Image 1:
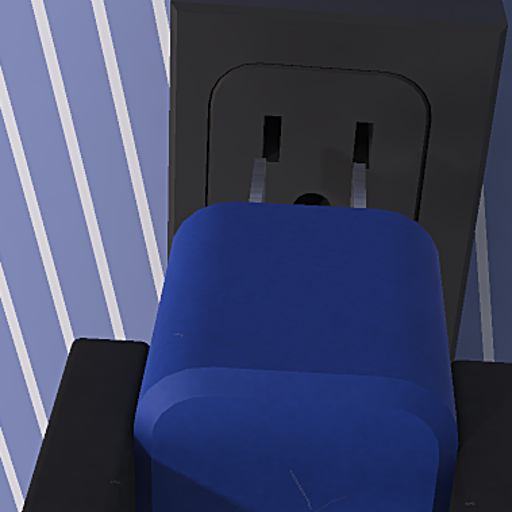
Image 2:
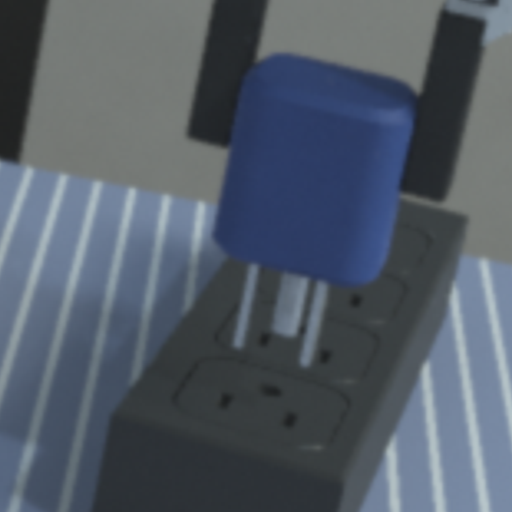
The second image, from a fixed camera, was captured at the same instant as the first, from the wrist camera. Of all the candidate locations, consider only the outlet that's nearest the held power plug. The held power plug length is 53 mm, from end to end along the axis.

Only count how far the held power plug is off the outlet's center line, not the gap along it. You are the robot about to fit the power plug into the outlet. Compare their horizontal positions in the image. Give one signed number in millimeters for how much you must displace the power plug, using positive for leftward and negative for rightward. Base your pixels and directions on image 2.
+0.7 mm
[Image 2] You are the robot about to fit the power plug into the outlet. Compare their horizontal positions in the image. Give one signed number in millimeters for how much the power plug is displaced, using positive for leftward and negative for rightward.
-0.7 mm
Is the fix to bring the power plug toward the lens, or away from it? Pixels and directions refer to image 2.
Away from the lens, 1.3 mm.
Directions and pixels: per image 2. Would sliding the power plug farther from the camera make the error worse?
No
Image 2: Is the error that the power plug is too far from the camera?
No
